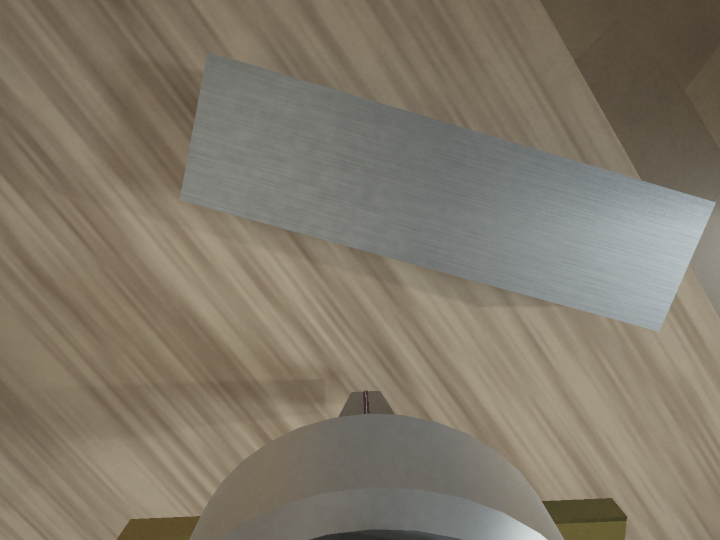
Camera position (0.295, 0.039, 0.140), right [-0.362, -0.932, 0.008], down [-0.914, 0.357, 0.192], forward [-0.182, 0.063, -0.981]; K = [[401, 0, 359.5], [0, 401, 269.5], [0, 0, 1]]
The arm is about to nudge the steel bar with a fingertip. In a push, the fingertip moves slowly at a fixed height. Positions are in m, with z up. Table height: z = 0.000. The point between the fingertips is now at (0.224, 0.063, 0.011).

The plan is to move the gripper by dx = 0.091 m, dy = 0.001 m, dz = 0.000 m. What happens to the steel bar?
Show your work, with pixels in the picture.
The push goes from (366, 407) to (258, 159).
In the picture, it goes mostly up.
The center of mass is at (439, 200).
The push's line passes left of the center of mass.
Pushing up, left of the center of mass, turns it clockwise.
Answer: It slides, and turns clockwise by about 15° (seen from above).

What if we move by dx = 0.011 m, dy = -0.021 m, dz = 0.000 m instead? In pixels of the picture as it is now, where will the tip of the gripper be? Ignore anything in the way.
(412, 360)

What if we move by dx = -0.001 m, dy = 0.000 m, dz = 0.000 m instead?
(367, 410)

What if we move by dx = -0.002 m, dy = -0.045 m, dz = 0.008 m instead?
(496, 380)

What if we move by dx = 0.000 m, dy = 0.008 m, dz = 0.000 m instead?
(344, 415)

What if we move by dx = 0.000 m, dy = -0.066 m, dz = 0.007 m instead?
(557, 351)
